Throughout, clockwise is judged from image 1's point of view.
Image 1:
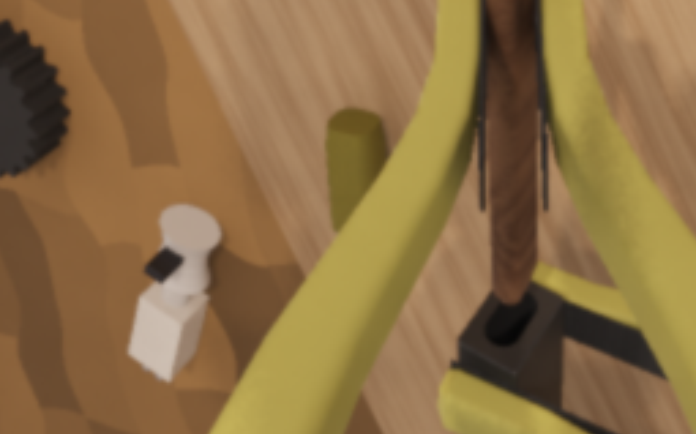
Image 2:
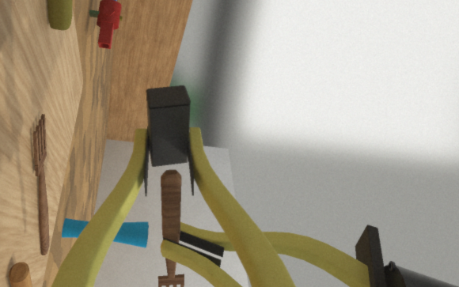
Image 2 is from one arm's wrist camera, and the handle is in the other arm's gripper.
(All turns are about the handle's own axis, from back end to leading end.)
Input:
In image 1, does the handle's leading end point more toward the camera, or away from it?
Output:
Away
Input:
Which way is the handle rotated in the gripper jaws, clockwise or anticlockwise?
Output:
Clockwise
